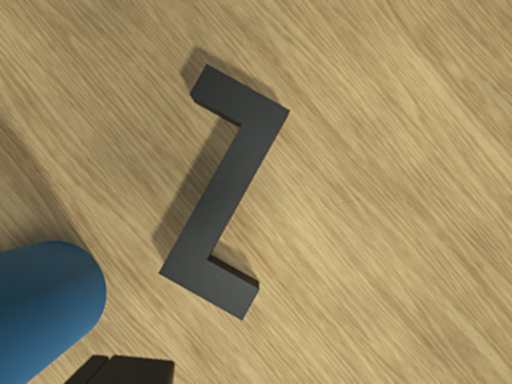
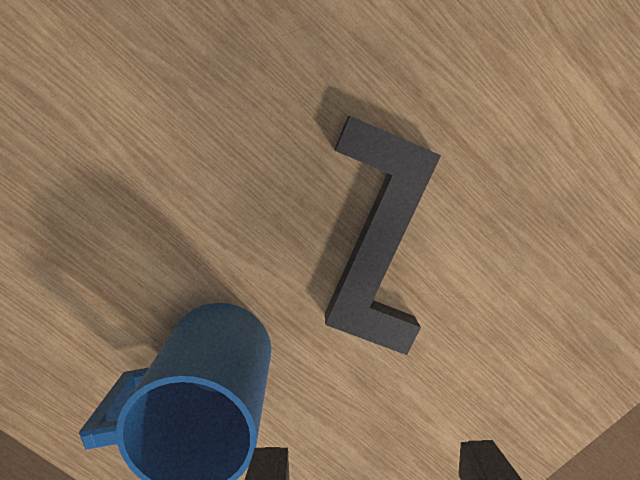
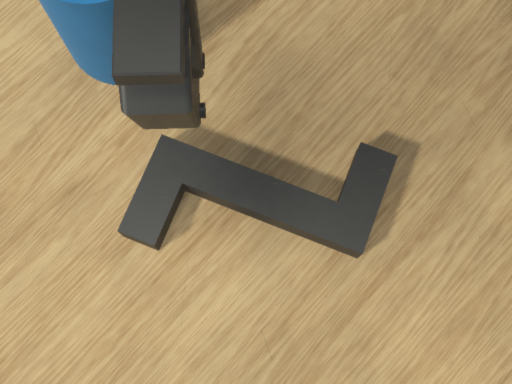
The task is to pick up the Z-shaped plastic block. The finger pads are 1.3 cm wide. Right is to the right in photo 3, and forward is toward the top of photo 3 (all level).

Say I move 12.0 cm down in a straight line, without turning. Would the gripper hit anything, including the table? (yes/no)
no
